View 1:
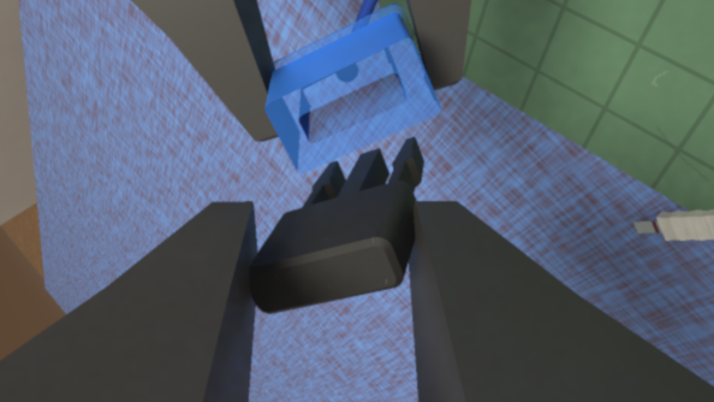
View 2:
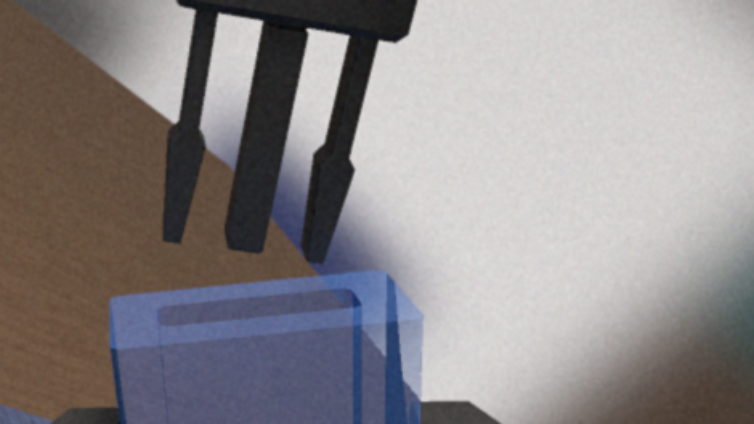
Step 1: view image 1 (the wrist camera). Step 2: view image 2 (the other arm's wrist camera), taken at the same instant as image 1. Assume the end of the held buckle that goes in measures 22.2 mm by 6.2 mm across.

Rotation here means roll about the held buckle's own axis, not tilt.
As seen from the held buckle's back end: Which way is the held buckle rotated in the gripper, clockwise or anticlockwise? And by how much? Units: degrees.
23 degrees anticlockwise
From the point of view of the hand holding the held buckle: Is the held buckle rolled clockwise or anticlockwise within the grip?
Anticlockwise
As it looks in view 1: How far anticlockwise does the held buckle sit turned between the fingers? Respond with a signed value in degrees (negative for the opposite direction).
23
